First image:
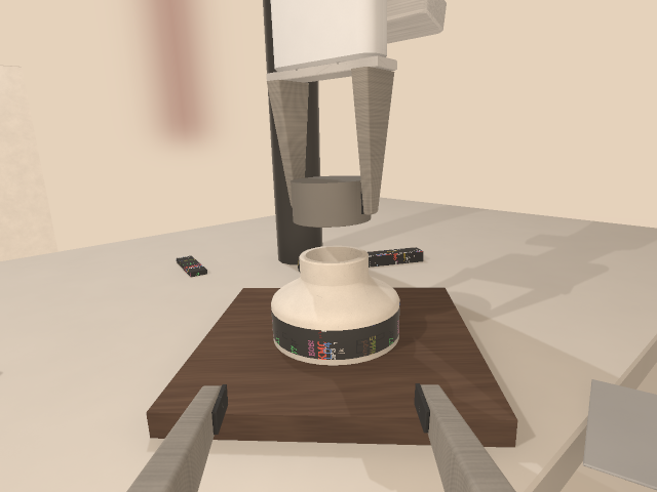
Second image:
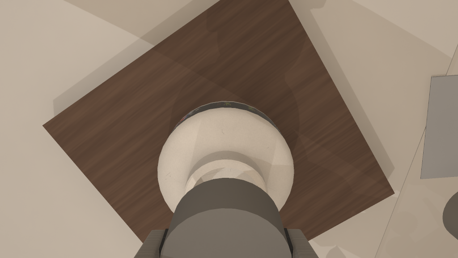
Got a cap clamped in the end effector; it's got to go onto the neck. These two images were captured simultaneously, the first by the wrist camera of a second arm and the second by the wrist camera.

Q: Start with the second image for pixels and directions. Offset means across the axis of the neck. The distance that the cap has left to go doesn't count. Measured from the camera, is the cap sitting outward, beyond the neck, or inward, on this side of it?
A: Outward
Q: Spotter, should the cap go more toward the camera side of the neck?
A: Yes
